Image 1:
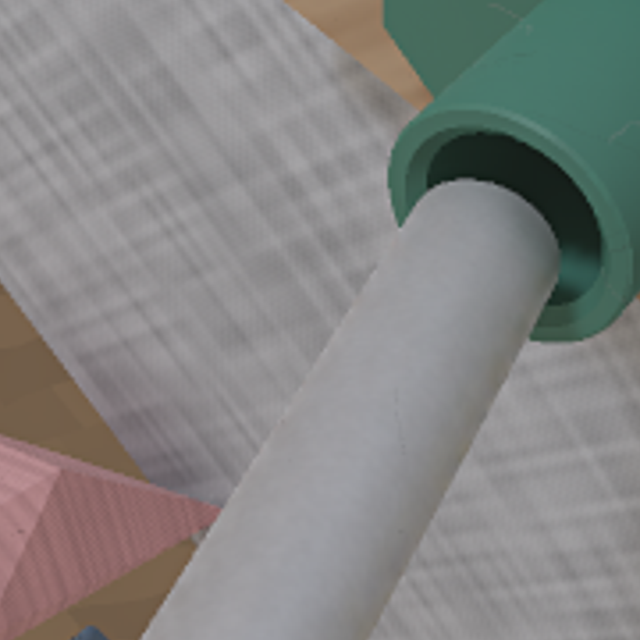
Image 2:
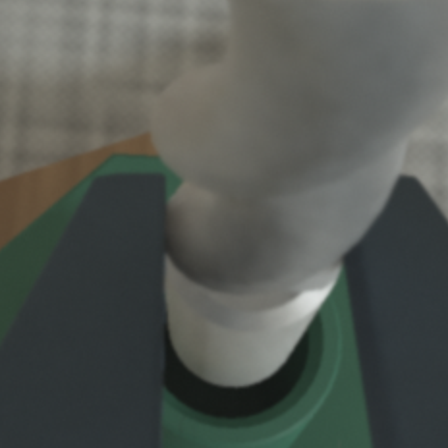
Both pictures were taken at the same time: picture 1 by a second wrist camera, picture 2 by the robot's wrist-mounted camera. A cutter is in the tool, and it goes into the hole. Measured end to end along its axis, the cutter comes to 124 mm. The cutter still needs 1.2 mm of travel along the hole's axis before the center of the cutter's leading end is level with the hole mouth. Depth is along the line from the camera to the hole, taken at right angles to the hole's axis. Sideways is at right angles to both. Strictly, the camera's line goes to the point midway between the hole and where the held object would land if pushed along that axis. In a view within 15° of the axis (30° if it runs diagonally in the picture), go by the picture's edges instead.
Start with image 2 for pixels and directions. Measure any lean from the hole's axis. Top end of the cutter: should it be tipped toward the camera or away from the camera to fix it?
away
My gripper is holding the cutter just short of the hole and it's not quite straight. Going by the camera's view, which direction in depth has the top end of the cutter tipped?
Toward the camera
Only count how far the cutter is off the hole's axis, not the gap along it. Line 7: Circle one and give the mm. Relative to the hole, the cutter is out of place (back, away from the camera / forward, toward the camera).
Back, away from the camera, 0.8 mm
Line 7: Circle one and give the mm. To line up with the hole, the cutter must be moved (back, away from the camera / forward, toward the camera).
Forward, toward the camera, 0.8 mm
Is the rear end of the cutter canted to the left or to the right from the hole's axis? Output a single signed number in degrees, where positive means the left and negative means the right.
1
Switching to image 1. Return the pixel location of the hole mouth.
(505, 229)
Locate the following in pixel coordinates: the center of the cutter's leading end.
(489, 238)
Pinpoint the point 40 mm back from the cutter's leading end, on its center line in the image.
(297, 569)
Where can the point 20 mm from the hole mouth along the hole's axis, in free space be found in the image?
(370, 368)
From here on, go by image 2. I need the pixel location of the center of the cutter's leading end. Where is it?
(232, 323)
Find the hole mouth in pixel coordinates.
(229, 334)
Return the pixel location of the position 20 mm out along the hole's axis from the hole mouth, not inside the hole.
(259, 274)
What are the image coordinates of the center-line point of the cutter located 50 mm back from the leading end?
(250, 250)
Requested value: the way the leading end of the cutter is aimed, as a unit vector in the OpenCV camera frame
[0.00, 0.17, 0.99]
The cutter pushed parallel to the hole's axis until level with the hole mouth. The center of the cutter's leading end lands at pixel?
(231, 326)
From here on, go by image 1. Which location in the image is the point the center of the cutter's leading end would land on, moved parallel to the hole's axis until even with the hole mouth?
(497, 230)
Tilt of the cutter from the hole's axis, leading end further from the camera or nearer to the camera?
further
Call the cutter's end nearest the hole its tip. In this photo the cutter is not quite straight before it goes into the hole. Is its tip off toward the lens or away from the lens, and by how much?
Away from the lens, 8°
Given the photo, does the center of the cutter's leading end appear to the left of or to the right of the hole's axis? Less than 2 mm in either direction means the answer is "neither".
neither
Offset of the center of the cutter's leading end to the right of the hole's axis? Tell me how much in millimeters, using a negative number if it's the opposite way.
-0.4
